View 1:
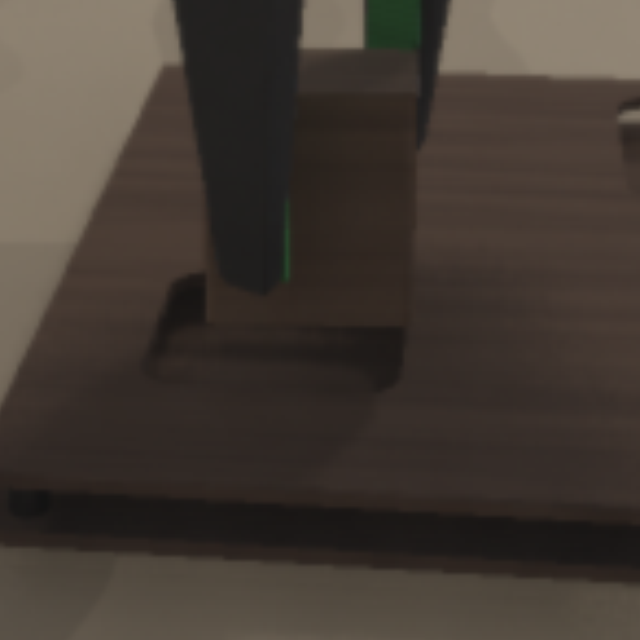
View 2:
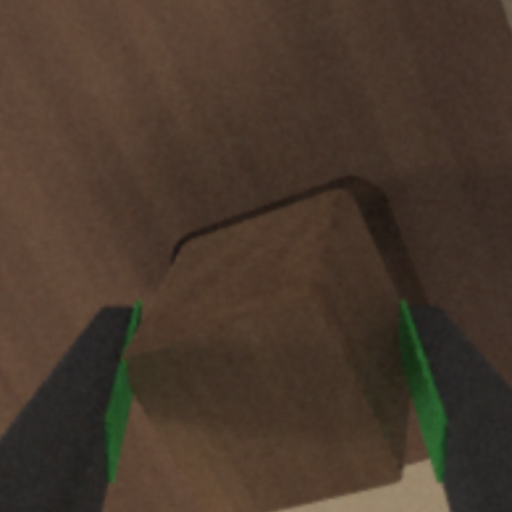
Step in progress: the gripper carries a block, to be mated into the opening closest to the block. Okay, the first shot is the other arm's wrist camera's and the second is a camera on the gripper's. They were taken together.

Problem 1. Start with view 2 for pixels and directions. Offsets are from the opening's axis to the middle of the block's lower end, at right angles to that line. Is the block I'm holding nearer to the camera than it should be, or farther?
It's nearer than it should be.
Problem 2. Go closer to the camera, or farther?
Farther.
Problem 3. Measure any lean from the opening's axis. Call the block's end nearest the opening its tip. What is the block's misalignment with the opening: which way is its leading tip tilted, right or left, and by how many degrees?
Right, 6 degrees
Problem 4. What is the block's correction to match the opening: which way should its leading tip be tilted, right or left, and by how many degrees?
Left, 6 degrees
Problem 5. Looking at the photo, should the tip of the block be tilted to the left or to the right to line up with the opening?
To the left.
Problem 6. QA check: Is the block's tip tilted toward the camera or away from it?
The tip is tilted 4° toward the camera.
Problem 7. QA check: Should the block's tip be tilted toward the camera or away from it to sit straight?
The tip should be tilted 4° away from the camera.
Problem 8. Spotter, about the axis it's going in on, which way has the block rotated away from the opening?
Counterclockwise
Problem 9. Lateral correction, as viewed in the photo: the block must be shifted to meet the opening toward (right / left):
Right
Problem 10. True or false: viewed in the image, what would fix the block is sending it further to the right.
True
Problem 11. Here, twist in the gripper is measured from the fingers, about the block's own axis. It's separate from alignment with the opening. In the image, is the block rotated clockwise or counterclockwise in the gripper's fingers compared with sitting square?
counterclockwise
